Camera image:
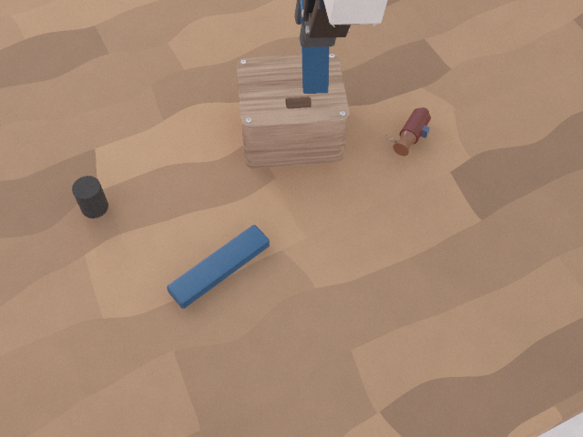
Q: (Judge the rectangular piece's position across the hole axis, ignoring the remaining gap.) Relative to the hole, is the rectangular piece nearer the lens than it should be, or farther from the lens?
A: Farther
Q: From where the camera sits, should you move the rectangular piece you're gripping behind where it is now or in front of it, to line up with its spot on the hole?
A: In front
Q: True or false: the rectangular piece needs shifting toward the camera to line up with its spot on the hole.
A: True
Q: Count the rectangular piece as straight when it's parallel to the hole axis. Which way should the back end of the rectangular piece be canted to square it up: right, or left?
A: It should be canted right.
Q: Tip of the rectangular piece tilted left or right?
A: Right
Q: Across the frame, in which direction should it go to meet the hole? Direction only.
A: left
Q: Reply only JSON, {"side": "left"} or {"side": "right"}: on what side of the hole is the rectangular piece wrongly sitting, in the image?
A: {"side": "right"}
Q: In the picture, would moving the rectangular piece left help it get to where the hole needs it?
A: Yes
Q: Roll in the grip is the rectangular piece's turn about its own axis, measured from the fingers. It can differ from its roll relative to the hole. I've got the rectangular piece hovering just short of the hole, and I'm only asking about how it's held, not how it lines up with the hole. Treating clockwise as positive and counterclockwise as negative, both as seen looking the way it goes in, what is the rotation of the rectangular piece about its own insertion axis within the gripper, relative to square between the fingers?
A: 9°
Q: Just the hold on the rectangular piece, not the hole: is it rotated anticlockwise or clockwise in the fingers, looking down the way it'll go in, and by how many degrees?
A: Clockwise, 9°
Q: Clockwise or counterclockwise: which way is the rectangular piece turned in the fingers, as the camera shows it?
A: clockwise
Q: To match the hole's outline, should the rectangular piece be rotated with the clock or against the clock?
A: against
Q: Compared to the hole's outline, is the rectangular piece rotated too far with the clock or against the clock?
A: with
